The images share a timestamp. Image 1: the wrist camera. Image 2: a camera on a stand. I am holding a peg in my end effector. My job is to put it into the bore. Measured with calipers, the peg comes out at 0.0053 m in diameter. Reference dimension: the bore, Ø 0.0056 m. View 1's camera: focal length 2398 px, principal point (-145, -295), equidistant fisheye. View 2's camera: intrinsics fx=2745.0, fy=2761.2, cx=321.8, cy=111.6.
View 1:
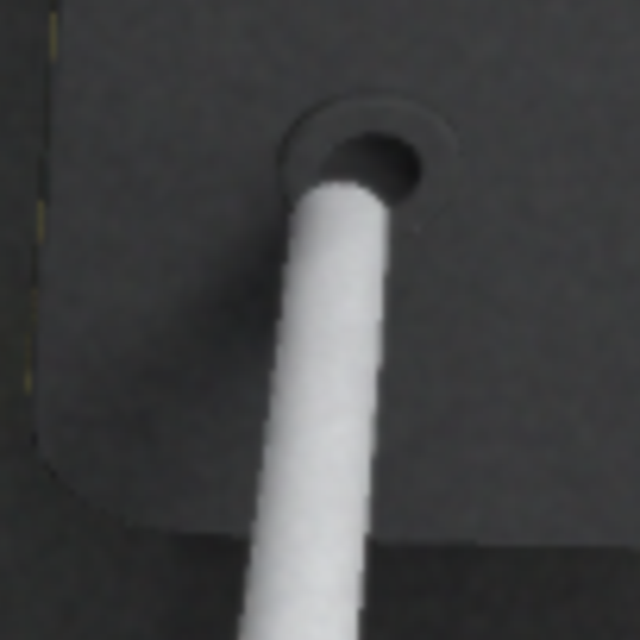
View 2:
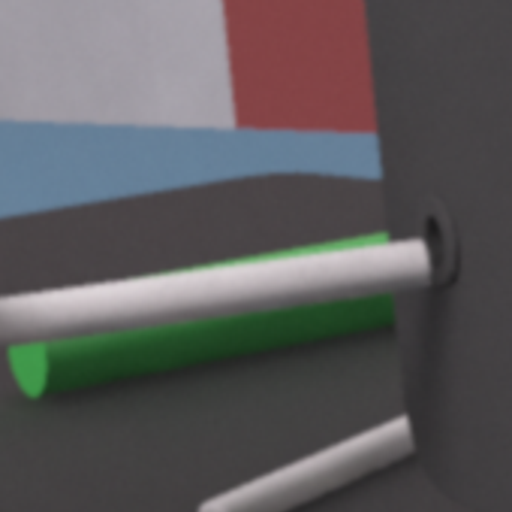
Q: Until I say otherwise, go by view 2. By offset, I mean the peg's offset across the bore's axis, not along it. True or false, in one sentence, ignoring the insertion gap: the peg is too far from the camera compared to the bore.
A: True, it is too far from the camera.
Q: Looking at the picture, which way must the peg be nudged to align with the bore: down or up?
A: Up
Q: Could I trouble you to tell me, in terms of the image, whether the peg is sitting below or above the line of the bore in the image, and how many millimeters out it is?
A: Below, 2.2 mm
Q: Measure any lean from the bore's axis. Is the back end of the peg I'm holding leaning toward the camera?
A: No.
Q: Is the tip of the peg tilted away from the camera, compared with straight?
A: No
